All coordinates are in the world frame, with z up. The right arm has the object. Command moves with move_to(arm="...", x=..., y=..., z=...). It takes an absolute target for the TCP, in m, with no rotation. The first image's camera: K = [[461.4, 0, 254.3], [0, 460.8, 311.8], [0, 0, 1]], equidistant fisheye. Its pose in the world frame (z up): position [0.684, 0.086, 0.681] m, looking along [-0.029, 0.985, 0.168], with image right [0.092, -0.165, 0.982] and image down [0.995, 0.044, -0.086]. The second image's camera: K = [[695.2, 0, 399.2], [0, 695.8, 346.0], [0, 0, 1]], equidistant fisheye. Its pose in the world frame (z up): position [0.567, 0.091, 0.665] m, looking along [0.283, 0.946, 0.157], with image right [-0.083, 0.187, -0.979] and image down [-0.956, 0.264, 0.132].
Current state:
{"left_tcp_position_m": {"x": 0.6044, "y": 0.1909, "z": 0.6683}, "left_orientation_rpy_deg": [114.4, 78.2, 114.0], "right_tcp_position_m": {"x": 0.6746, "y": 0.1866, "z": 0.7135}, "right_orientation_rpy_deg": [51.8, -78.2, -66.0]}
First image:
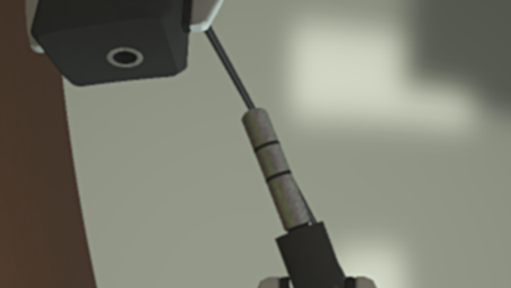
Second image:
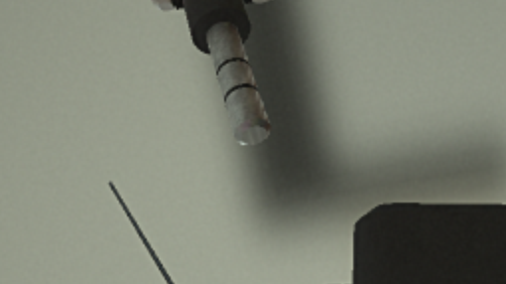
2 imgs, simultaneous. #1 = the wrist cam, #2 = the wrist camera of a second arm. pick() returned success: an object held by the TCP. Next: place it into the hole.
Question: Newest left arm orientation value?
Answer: [114.4, 78.2, 114.0]
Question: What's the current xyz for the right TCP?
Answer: {"x": 0.6746, "y": 0.1866, "z": 0.7135}
